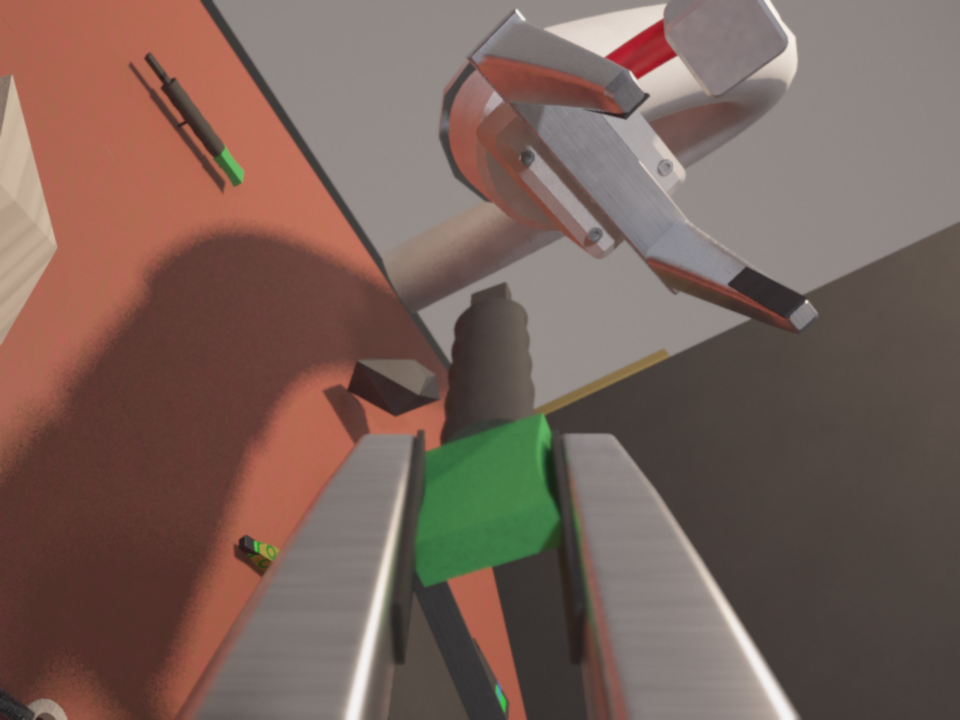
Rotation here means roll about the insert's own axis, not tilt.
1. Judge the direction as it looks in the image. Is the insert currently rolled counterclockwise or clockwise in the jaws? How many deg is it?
counterclockwise, 21°
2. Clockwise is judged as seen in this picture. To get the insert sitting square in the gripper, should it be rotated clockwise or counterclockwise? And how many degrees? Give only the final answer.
clockwise, 21°
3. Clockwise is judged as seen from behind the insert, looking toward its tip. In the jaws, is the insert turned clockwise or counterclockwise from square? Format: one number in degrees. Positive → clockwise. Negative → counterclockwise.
-21
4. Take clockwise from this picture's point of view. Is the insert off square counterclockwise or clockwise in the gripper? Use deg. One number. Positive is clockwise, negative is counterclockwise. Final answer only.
-21
